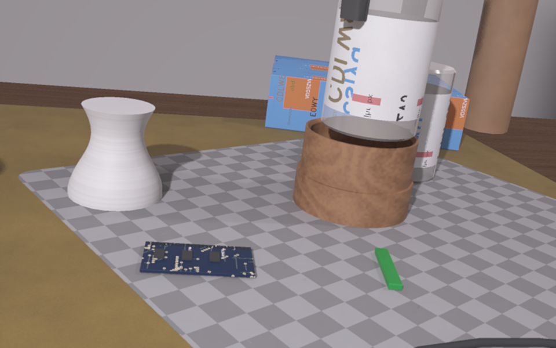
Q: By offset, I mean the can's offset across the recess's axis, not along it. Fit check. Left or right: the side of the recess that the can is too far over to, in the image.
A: Right

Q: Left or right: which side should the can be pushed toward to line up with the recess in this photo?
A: left

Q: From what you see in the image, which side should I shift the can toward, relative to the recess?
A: The left
